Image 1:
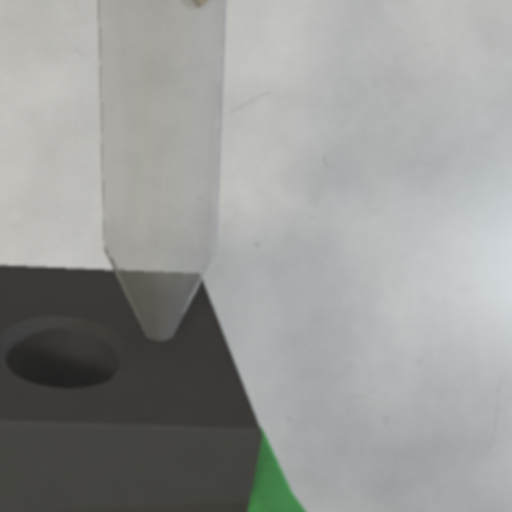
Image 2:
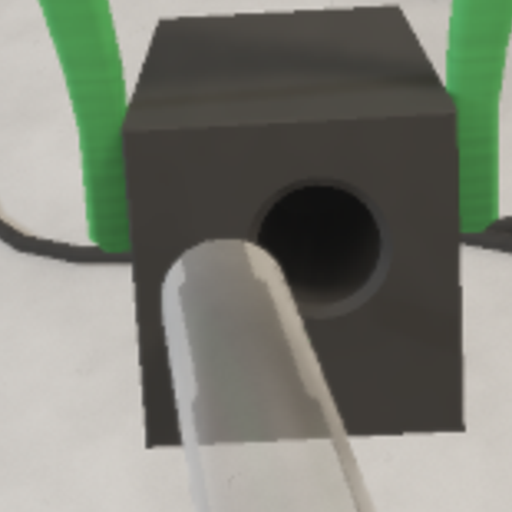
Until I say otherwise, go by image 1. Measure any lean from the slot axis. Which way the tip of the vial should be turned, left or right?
It should be turned to the left.

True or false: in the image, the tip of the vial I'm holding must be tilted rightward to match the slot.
False

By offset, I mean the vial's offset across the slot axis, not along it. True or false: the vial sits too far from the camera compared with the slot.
True

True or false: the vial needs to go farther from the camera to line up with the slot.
False

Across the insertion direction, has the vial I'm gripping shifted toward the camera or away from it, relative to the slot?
It has shifted away from the camera.

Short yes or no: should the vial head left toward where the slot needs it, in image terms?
Yes

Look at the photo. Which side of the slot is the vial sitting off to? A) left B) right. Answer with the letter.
B
